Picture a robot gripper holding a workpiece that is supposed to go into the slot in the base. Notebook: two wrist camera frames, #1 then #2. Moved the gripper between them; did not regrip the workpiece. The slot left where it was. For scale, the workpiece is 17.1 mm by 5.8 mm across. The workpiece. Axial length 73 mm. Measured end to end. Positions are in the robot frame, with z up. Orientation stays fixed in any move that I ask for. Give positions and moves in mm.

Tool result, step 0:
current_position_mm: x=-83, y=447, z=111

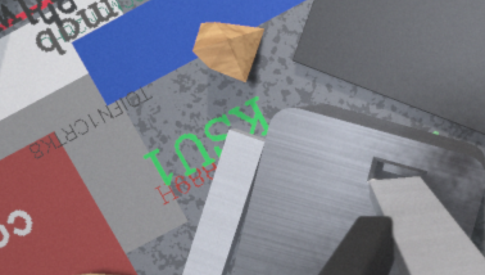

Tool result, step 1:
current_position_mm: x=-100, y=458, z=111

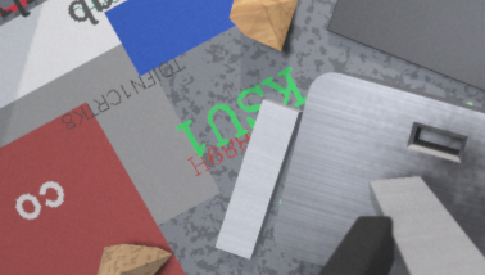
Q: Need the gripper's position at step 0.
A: x=-83, y=447, z=111
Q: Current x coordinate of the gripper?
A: -100 mm
